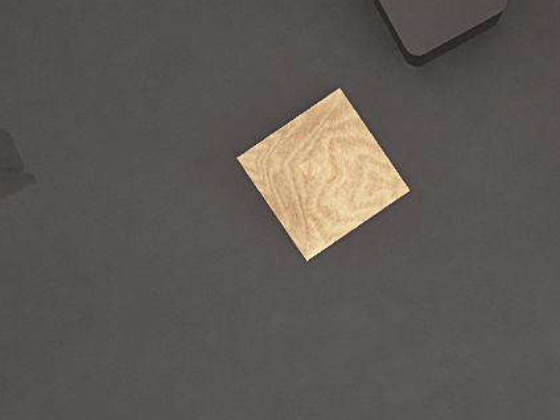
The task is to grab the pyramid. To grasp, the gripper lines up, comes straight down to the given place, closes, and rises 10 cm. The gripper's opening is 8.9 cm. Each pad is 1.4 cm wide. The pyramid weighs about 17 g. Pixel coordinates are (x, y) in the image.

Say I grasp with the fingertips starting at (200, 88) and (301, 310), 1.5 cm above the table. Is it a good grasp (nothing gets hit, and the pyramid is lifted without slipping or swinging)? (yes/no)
no
